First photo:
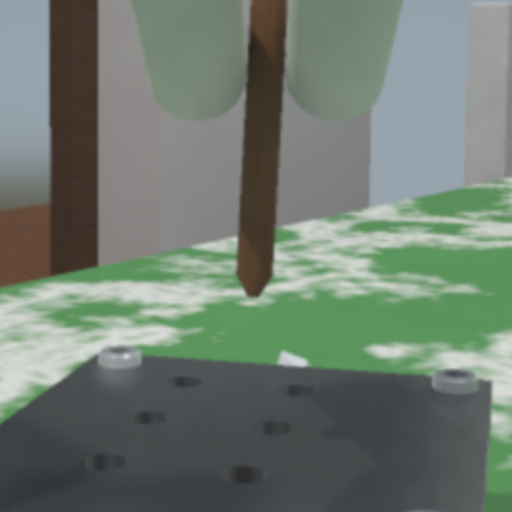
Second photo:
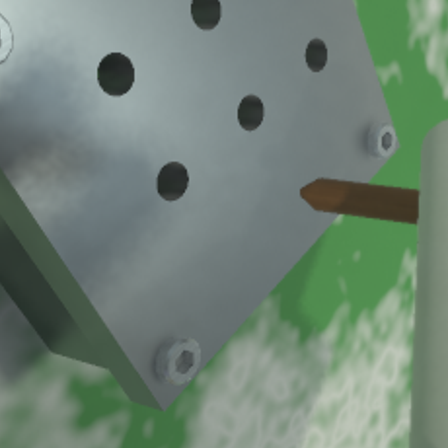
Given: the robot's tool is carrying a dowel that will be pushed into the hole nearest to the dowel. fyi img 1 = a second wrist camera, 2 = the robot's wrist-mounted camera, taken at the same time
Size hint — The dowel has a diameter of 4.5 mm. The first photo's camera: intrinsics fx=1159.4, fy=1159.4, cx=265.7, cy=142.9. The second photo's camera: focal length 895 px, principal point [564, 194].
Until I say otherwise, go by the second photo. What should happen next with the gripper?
Swing the dowel's back end 4.0° towards the camera, pivoting on its tip. Shift the dowel 1.6 mm down in the image and 2.1 mm towards the camera. Then guide it straight in.
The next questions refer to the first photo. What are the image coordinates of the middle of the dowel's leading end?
[253, 297]
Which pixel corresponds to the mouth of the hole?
[243, 474]
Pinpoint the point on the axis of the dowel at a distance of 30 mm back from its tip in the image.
[266, 48]
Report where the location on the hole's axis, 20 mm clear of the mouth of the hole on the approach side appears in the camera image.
[244, 310]
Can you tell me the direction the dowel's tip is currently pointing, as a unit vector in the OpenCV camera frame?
[-0.05, 1.00, 0.02]
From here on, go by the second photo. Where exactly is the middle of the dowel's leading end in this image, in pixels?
[302, 192]
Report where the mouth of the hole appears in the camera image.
[172, 181]
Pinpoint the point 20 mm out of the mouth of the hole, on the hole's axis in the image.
[283, 200]
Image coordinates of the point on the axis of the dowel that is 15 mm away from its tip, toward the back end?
[400, 204]
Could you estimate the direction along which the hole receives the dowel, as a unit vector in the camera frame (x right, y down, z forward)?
[-0.91, -0.13, 0.39]
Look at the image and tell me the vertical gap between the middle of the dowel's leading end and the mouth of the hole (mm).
21.1 mm
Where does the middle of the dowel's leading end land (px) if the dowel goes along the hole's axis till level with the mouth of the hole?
[186, 172]
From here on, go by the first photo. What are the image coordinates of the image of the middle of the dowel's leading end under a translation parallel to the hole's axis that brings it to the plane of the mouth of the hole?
[251, 467]
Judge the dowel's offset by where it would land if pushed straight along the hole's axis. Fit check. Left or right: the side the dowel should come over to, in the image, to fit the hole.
Left
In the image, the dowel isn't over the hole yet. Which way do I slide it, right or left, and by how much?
Left, 1.0 mm
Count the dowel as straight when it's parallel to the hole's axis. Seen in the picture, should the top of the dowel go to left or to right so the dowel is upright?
left
